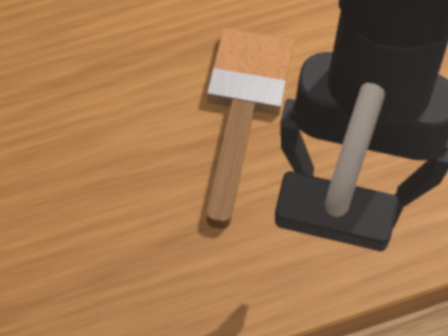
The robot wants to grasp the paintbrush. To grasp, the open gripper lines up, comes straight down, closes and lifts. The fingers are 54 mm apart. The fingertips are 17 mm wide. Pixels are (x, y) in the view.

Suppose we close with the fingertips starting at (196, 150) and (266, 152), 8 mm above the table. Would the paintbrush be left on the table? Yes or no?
No
